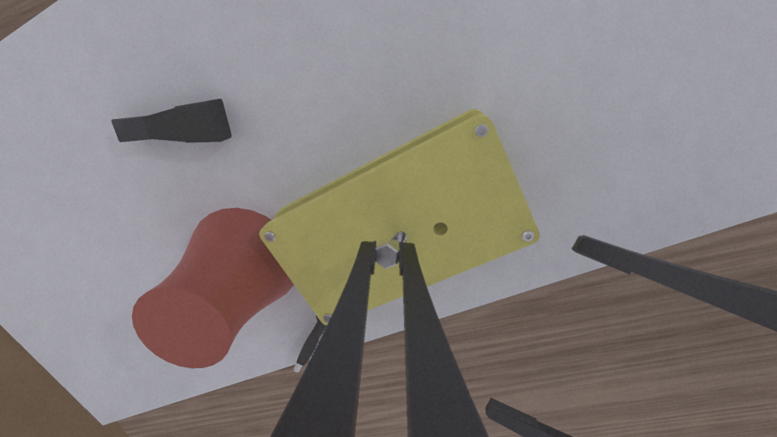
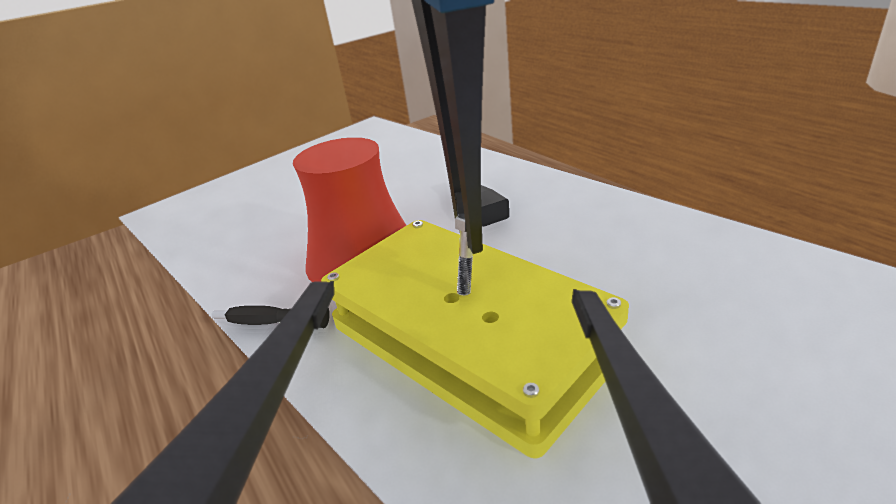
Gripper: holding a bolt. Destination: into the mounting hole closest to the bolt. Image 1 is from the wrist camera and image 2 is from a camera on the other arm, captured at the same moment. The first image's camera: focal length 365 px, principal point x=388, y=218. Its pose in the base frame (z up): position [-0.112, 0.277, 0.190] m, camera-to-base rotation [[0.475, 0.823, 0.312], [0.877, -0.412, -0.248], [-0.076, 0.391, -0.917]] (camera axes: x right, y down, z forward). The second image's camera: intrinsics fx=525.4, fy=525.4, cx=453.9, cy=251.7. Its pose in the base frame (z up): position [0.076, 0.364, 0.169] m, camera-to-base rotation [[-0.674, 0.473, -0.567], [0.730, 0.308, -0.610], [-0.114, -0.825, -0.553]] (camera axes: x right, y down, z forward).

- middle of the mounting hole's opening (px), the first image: x=401, y=246
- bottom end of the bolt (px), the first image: x=401, y=237
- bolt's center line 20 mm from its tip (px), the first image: x=393, y=247
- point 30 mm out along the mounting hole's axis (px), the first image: x=397, y=279
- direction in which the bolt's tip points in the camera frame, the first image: [0.21, -0.18, 0.96]
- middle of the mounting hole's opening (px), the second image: x=451, y=298
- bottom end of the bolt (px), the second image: x=463, y=292
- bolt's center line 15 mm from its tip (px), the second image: x=465, y=260
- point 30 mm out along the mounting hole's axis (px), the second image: x=442, y=239
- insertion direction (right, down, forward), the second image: [0.11, 0.83, 0.55]
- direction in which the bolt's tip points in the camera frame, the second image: [-0.05, 0.92, 0.38]
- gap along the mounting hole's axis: 0.8 mm
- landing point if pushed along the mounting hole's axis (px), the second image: x=463, y=294
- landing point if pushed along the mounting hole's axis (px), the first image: x=401, y=236
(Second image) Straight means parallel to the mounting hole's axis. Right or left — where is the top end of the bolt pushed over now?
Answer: It is pushed over to the right.
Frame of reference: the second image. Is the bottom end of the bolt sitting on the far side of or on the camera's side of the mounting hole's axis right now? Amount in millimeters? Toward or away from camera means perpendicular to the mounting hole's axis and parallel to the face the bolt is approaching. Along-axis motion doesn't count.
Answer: 1.3 mm to the far side
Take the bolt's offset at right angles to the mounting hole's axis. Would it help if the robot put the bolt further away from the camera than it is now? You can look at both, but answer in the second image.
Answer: No
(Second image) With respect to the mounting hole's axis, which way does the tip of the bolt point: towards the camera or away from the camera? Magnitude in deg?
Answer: 10.7° towards
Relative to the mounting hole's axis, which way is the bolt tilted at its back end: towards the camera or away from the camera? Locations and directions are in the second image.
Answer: away
